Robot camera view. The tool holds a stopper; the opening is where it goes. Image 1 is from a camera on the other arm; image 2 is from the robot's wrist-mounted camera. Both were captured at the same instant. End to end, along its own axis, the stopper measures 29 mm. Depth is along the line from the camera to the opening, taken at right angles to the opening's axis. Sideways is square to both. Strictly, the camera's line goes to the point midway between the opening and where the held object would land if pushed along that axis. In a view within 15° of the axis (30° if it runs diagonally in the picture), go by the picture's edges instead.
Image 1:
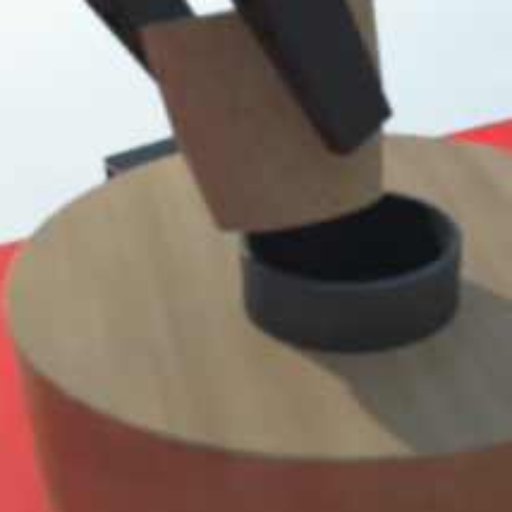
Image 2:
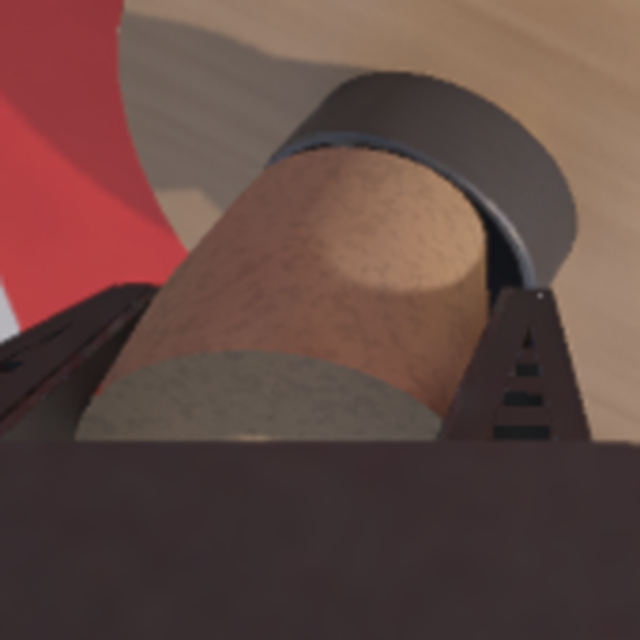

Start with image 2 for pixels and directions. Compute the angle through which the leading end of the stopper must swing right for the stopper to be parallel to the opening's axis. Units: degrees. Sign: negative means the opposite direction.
14.3

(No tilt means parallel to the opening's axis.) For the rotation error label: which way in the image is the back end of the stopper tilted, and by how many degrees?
Right, 14.3°

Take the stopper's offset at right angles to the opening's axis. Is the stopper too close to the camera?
Yes.

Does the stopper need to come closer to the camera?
No.
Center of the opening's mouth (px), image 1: x=350, y=233
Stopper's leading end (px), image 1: x=299, y=208
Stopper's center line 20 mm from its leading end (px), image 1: x=269, y=69
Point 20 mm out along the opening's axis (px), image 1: x=349, y=105
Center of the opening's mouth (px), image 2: x=395, y=250
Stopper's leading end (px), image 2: x=362, y=236
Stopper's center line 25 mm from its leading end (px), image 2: x=291, y=437
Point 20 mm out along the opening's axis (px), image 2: x=290, y=390
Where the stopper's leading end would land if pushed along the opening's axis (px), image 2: x=392, y=199
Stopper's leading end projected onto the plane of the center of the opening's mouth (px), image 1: x=300, y=244
